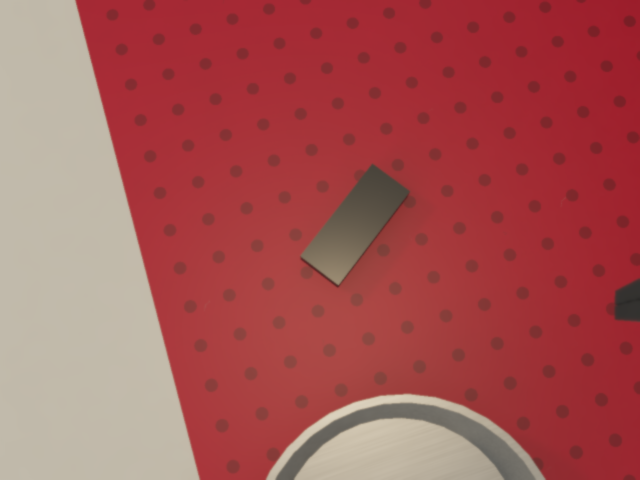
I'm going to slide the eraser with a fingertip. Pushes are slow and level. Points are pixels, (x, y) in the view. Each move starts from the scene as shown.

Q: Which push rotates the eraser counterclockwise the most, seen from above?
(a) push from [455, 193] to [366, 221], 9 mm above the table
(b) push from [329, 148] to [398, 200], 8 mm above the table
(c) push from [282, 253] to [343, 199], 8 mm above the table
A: (a)

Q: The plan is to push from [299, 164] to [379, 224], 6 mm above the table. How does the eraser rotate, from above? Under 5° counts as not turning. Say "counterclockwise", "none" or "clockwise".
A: clockwise

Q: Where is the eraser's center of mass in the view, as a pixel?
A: [355, 225]

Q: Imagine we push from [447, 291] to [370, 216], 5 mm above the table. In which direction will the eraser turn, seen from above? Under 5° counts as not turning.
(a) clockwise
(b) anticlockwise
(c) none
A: b

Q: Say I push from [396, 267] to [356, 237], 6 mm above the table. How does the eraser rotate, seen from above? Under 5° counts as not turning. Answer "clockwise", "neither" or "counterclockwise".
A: clockwise

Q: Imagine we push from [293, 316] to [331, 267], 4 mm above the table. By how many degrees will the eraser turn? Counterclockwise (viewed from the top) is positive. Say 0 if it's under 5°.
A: 0
